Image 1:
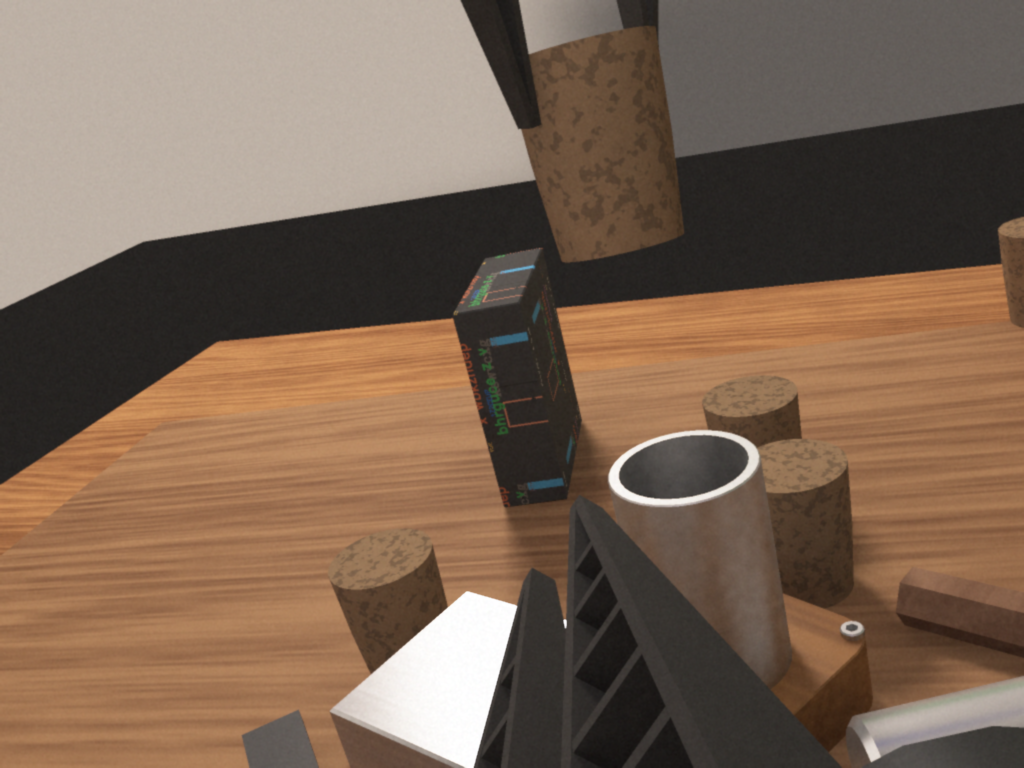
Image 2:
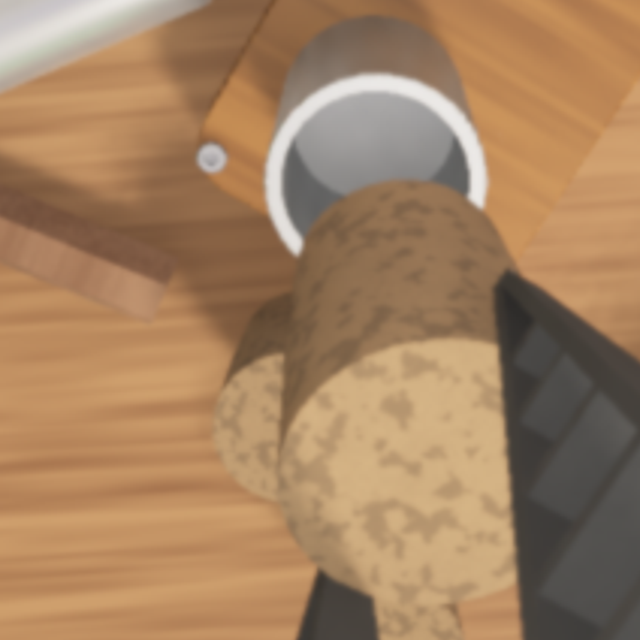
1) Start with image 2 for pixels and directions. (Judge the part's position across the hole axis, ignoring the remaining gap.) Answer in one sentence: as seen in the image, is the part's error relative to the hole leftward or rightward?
Its error is rightward.
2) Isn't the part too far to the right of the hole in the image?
Yes
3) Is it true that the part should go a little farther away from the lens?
Yes
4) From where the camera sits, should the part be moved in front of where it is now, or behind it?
behind
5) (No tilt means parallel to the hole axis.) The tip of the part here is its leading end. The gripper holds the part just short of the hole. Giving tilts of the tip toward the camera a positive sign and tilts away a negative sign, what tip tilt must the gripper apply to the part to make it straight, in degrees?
-9°
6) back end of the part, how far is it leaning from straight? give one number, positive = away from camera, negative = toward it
+9°
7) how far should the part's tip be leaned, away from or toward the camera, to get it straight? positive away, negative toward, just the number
+9°
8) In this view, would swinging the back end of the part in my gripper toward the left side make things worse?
No
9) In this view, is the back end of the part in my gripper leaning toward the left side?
No
